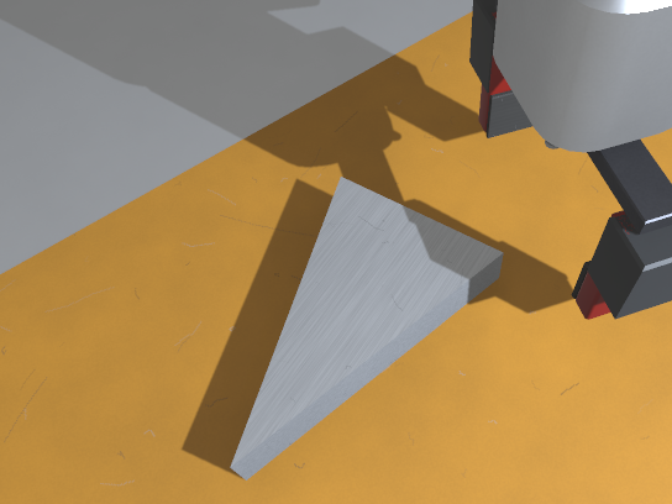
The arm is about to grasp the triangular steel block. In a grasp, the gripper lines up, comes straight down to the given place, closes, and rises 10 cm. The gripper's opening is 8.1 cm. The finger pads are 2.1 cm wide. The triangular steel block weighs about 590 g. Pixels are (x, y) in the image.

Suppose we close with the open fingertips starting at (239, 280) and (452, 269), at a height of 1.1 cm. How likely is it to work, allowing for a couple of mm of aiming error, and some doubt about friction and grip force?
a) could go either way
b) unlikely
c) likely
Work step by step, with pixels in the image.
Way in: a finger hits the triangular steel block at (456, 238).
Answer: b
